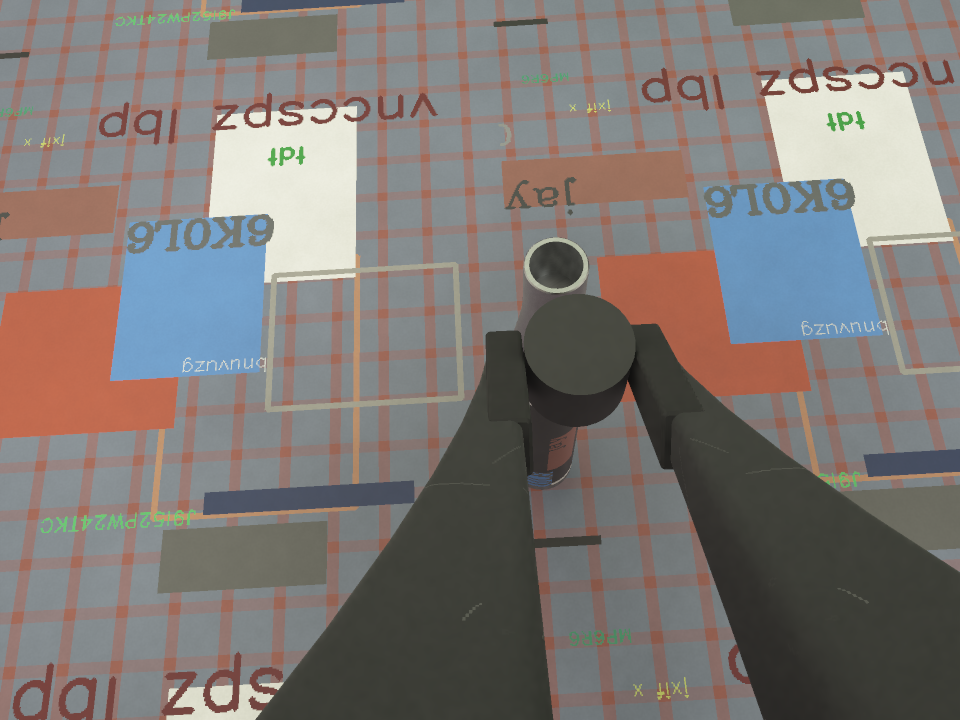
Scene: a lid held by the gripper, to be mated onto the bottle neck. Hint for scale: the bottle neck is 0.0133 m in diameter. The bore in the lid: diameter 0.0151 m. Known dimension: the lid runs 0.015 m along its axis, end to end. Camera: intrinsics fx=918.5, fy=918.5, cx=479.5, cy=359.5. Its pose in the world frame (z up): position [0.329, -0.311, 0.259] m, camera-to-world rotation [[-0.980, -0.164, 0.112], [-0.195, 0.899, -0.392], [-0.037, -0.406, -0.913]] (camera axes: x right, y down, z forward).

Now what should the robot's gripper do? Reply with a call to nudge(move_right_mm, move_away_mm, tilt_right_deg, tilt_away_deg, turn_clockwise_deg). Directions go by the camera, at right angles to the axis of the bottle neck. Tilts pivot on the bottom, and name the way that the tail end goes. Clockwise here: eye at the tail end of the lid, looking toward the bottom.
nudge(-5.7, 27.6, 0, 0, 0)
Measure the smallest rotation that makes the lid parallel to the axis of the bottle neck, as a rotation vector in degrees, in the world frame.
[0, 0, 0]
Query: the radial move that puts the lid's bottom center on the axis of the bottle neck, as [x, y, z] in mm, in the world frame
[7.4, -27.2, 0.0]
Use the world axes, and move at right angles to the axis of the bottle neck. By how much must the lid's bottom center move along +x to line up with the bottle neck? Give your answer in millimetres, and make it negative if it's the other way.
+7.4
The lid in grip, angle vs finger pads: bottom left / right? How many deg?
0.0°
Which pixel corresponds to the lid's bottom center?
(574, 379)
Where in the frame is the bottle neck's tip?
(556, 264)
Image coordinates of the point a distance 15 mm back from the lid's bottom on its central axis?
(579, 344)
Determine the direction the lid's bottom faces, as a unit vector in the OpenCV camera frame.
[0.04, 0.41, 0.91]
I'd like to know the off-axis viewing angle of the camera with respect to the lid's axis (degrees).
23.0°
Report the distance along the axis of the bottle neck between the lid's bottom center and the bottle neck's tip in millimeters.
7.4 mm
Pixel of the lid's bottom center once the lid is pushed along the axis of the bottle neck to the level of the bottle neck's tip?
(571, 394)
